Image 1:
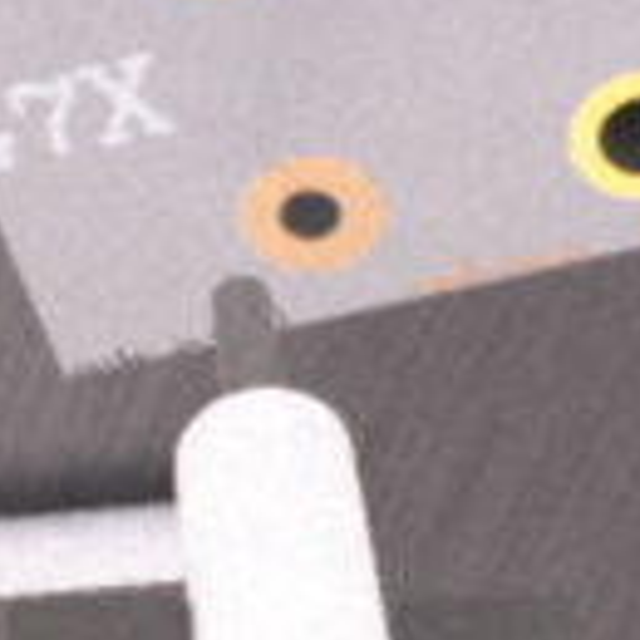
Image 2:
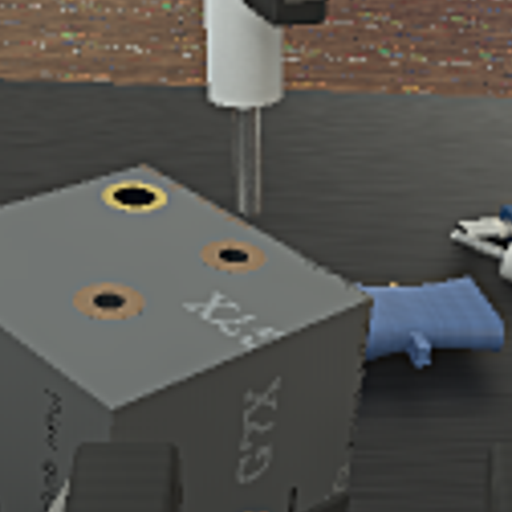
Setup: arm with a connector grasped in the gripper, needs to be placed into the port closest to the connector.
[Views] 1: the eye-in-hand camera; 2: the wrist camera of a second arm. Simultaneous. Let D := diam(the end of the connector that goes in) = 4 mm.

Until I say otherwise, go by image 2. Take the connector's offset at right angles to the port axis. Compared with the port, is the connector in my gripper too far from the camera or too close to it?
It's too close to the camera.
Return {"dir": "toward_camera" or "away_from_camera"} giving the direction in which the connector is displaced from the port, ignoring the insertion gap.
{"dir": "toward_camera"}
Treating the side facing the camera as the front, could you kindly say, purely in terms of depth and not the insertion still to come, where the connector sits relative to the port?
In front of it
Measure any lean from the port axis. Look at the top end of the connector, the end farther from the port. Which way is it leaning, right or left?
Left
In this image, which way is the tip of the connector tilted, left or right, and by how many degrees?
Right, 7 degrees
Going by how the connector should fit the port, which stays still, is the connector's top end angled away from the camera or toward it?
The top end is angled 3 degrees away from the camera.
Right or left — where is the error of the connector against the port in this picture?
Right
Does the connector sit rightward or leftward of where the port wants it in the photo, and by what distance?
Rightward, 2 mm
